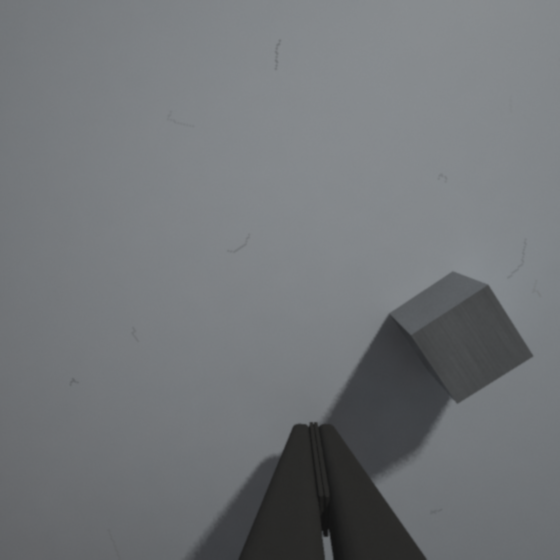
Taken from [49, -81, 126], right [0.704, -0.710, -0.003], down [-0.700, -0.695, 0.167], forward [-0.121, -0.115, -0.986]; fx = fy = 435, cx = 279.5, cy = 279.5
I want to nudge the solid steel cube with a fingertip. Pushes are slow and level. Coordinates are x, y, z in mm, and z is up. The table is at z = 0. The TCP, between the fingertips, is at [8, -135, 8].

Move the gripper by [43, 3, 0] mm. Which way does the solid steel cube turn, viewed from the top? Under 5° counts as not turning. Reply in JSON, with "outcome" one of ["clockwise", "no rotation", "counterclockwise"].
{"outcome": "clockwise"}
